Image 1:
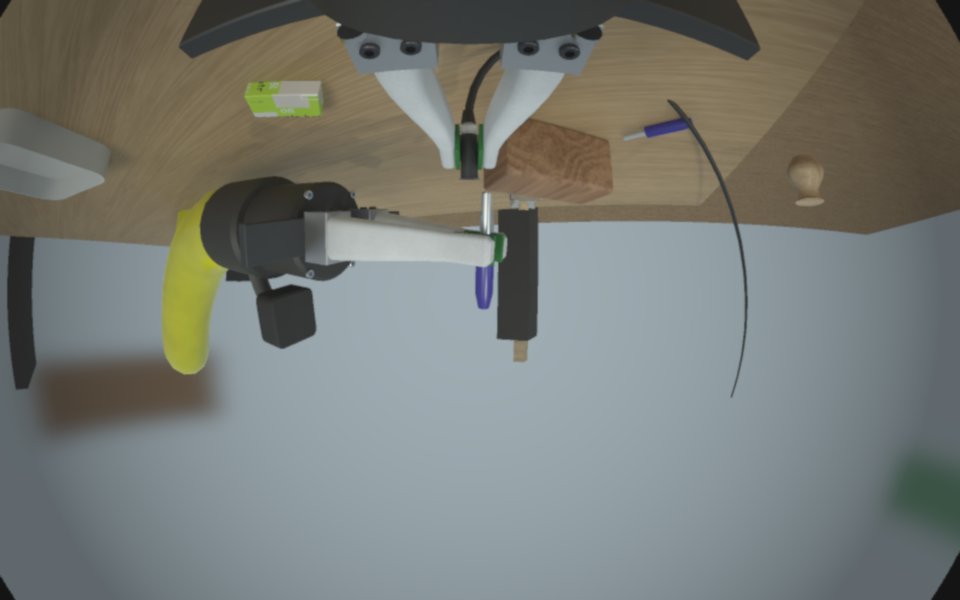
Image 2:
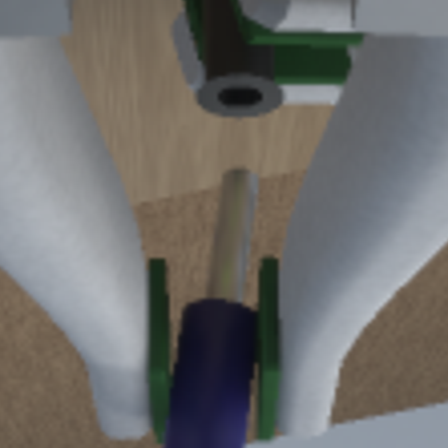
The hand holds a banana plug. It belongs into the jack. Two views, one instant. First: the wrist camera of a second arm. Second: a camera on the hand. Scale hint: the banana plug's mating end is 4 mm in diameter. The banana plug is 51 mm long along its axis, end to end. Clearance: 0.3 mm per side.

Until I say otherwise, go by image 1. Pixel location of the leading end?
[486, 191]

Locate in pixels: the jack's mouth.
[469, 179]

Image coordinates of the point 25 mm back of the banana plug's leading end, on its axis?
[485, 250]

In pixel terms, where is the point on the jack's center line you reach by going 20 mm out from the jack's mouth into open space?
[470, 226]

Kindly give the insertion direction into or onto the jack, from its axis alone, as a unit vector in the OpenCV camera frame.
[-0.02, -0.97, -0.25]

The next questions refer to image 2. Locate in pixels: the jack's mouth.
[239, 96]

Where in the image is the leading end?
[240, 174]

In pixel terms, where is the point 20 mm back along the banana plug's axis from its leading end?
[218, 333]

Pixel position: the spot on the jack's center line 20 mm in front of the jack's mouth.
[242, 264]

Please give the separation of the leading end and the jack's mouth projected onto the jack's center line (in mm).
5.6

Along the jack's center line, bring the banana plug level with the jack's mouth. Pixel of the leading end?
[240, 130]

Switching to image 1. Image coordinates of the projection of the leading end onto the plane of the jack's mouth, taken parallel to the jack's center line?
[486, 178]

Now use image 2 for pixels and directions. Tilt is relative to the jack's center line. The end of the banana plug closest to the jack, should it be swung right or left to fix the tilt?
It should be swung left.

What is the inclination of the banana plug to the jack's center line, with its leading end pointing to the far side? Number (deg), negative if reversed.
6

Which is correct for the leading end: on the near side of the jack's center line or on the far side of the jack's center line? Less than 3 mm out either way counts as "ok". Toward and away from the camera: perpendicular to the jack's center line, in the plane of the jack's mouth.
far side

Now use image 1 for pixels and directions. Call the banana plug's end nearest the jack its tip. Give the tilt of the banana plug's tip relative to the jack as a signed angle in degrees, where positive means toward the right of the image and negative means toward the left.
+2°

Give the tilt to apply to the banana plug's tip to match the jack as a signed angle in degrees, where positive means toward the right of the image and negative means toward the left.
-2°

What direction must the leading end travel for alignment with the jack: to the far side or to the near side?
far side

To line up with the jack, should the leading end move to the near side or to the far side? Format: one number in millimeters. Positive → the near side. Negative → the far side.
-3.1

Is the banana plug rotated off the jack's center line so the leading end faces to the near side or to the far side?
near side
